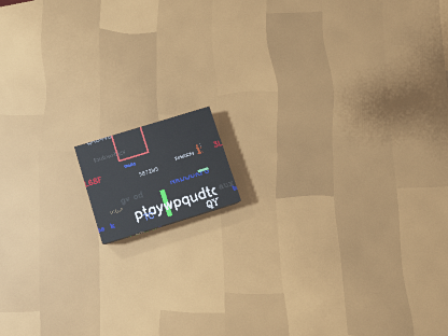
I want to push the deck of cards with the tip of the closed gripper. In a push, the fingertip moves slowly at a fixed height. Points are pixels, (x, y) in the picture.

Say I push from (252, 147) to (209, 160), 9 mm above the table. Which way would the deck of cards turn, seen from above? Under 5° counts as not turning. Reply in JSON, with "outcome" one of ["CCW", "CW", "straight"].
{"outcome": "straight"}
